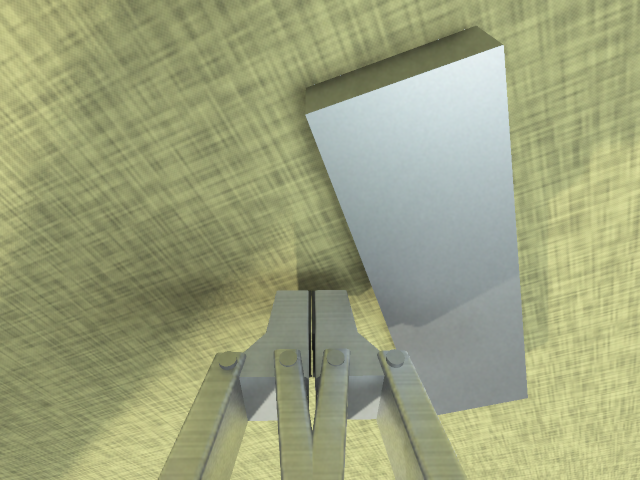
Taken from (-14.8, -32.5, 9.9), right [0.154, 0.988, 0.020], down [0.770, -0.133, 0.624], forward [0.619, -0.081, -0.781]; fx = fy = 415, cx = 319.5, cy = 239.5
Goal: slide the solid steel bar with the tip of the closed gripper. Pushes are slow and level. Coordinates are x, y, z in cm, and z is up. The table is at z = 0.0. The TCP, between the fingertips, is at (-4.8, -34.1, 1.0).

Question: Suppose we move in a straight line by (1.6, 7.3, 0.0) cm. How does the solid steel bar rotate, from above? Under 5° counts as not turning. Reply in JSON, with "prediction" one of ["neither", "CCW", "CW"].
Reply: {"prediction": "CCW"}
